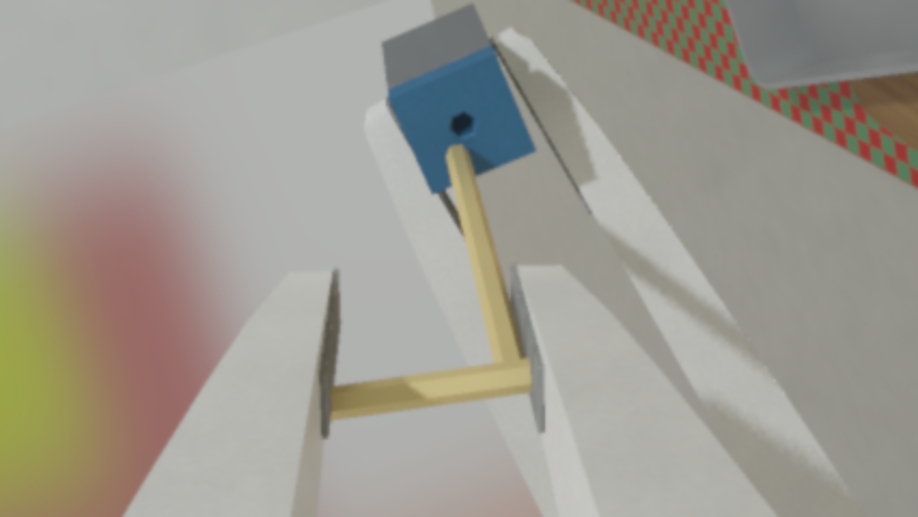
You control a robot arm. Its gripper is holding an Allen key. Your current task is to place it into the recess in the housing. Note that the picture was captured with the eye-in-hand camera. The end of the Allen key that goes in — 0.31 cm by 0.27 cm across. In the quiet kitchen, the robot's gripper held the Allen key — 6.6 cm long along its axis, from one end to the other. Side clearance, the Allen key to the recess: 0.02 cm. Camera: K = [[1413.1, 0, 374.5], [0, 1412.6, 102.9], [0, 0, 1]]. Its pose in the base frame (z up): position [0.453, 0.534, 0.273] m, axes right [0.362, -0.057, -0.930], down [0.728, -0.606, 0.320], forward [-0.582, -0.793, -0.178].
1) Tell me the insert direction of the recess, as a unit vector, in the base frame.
[-0.77, -0.59, -0.24]

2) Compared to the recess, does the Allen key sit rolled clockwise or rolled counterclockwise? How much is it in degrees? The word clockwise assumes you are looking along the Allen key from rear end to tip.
15° clockwise

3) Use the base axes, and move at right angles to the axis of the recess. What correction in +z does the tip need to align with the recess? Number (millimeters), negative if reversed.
-2

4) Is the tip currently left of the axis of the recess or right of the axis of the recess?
Left

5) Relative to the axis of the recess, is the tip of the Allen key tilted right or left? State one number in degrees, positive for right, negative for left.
0

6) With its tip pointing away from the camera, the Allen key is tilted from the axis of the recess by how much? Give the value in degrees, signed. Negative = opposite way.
0

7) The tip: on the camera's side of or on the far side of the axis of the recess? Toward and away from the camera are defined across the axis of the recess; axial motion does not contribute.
Far side

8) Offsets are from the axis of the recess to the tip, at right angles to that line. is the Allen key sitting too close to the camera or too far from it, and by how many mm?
too far from the camera, 3 mm

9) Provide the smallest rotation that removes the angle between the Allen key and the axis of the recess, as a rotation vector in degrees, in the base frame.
[0, 0, 0]
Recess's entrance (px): (463,125)
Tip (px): (457,154)
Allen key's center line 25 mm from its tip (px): (474,220)
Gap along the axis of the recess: 1 mm
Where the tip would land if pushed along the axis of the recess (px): (456,151)
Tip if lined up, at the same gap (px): (464,128)
